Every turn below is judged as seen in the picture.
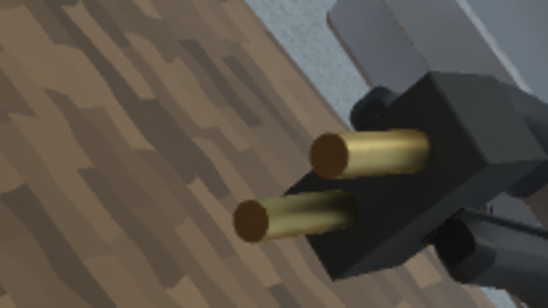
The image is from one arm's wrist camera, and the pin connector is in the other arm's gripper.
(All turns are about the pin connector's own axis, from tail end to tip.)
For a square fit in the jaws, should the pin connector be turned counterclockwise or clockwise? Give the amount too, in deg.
Counterclockwise, 5°
